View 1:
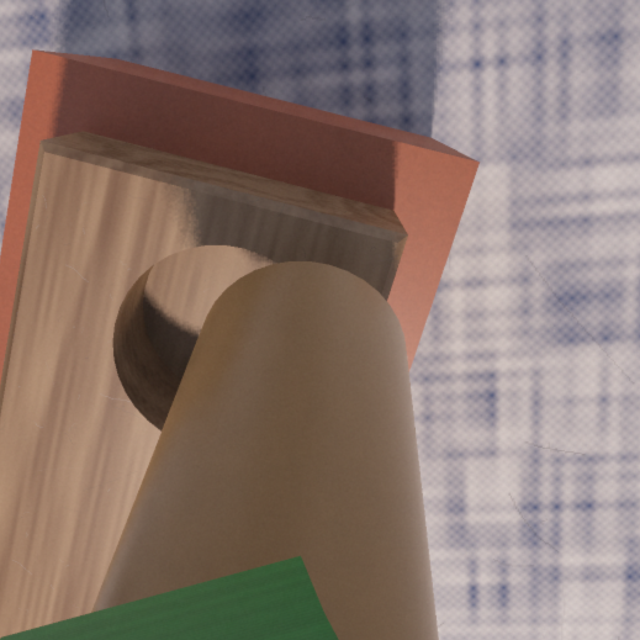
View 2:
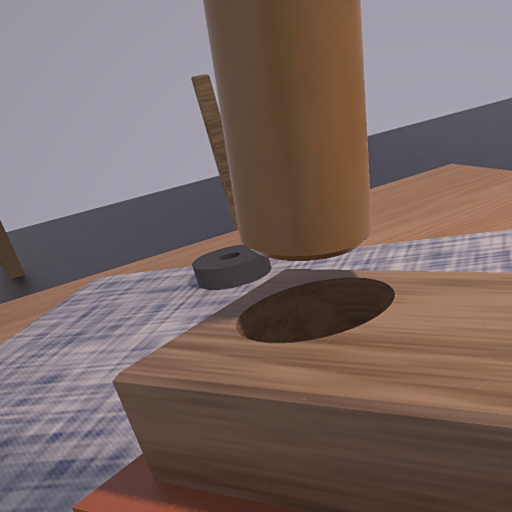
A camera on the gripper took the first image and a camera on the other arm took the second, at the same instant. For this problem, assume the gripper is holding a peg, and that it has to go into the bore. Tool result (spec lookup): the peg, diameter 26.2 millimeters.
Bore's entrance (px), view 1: [218, 351]
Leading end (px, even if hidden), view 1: [301, 351]
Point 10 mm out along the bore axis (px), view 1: [209, 375]
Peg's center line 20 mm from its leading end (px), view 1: [290, 437]
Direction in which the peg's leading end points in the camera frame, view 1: [0.16, -0.44, 0.88]
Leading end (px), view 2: [307, 239]
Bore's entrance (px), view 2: [316, 307]
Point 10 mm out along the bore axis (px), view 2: [303, 258]
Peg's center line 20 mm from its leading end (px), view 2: [297, 137]
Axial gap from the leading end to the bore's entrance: 10.0 mm
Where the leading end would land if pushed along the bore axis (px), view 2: [318, 285]
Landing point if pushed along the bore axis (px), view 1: [303, 328]

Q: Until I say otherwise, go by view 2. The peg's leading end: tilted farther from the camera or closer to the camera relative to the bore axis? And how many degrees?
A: 6° farther

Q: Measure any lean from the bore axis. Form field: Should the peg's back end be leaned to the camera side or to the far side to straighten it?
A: The back end should be leaned 6° to the far side.

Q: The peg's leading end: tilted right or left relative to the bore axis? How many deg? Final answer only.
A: 8° left

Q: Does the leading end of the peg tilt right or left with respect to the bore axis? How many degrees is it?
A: 8° left

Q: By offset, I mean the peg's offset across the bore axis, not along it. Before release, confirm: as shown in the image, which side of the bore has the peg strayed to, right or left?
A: Right

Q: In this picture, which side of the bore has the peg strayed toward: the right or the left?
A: It has strayed toward the right.

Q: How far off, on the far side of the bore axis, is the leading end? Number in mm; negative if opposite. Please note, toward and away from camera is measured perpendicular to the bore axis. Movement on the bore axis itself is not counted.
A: 12.5

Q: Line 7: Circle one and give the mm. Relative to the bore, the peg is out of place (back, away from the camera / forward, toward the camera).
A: Back, away from the camera, 12.5 mm

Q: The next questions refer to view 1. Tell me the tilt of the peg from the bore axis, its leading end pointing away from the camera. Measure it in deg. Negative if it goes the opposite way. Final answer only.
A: -10

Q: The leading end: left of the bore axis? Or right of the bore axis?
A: Right

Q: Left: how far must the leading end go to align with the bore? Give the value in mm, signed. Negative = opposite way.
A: 11.0
